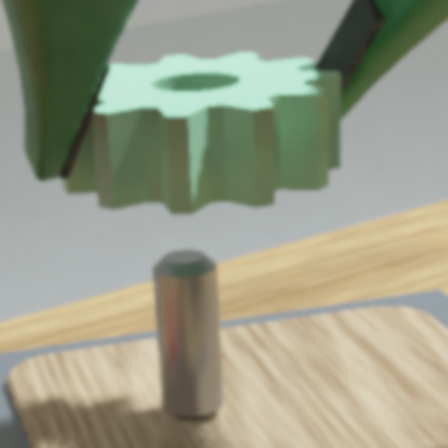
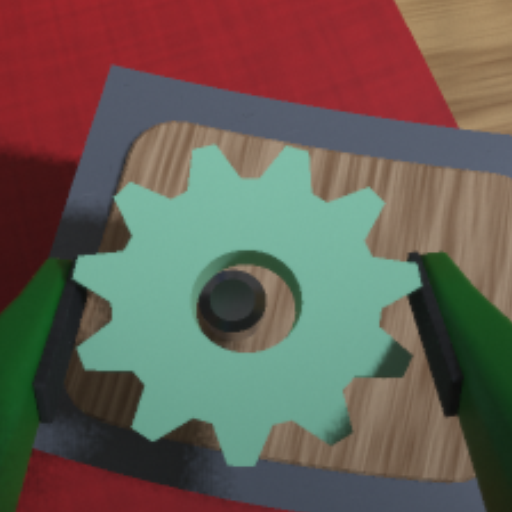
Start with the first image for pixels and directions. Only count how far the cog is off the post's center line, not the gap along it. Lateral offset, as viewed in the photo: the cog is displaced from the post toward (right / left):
Right
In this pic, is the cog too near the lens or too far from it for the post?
Too near
